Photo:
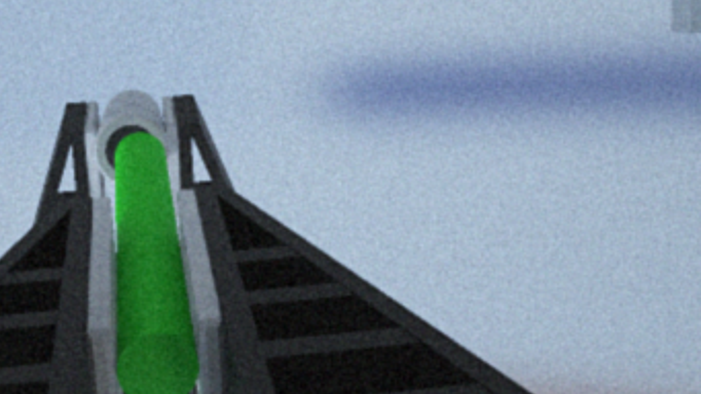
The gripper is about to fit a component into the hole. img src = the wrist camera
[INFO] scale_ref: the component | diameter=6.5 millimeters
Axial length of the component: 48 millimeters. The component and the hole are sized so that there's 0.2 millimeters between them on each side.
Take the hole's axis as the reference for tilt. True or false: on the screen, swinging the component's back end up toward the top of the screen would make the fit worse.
False

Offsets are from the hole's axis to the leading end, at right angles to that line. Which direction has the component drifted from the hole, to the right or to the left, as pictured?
It has drifted to the right.
